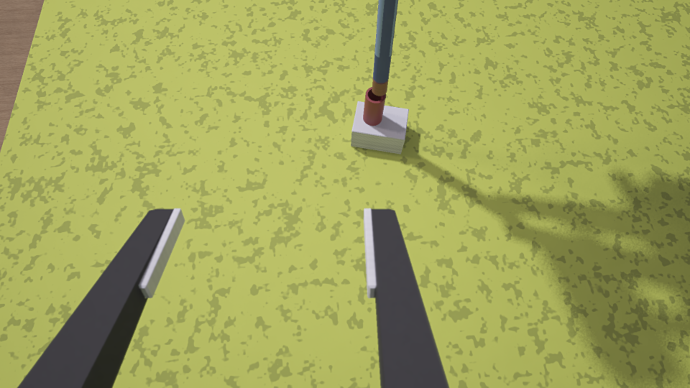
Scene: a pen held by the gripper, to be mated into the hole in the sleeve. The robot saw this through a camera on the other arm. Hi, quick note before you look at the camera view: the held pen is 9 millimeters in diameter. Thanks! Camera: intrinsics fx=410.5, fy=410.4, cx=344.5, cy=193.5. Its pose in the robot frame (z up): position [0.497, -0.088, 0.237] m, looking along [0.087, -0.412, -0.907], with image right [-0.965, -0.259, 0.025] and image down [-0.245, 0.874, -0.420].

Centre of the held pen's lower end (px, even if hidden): [379, 91]
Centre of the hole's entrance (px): [375, 94]
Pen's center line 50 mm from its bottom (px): [386, 20]
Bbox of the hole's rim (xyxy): [367, 88, 383, 101]
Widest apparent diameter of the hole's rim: 16 px
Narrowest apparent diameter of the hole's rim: 13 px
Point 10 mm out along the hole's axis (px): [377, 83]
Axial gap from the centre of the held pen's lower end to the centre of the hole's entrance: 3 mm
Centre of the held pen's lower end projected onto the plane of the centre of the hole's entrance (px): [379, 93]
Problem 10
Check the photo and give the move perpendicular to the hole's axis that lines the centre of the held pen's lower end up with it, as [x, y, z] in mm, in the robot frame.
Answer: [1.7, 1.1, 0.0]
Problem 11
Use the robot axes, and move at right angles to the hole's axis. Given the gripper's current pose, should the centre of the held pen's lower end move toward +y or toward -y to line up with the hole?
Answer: +y
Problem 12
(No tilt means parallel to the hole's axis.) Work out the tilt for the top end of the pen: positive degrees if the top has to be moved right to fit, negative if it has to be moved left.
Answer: +2°
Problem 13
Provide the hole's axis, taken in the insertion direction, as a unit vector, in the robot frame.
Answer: [0.00, 0.00, -1.00]
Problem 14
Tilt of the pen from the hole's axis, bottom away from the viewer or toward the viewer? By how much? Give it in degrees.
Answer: Toward, 2°
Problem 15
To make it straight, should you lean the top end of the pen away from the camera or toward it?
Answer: toward
